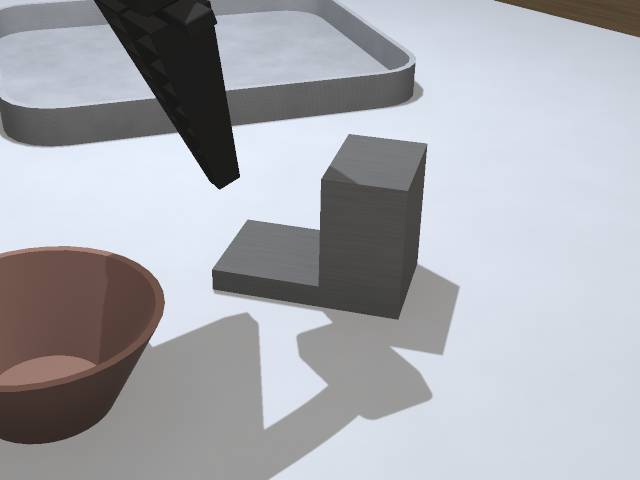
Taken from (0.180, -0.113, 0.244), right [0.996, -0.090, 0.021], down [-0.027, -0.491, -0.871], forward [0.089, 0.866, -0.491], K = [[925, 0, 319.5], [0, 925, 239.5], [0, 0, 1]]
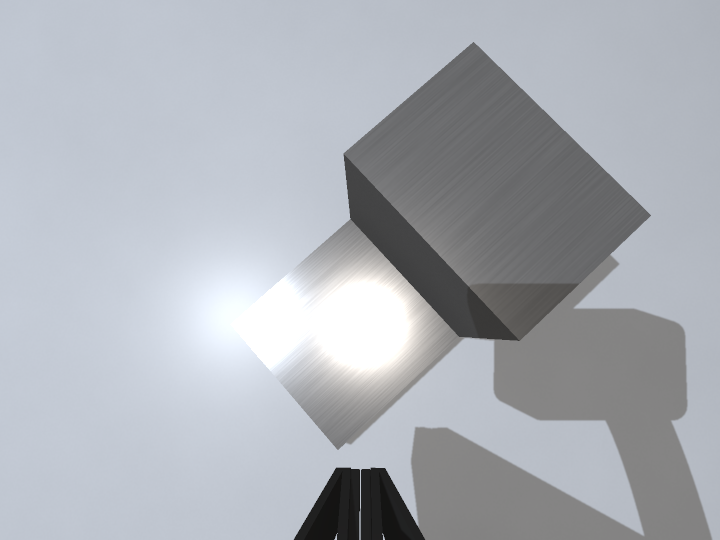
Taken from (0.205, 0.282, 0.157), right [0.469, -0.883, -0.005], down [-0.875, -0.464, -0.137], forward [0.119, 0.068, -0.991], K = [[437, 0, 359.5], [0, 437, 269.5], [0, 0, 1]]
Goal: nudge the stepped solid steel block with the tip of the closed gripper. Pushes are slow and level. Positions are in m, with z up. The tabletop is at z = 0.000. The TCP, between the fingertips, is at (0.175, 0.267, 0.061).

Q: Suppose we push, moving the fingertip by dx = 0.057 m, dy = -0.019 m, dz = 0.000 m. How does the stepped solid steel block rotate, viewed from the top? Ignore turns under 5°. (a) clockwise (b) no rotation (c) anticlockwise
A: c
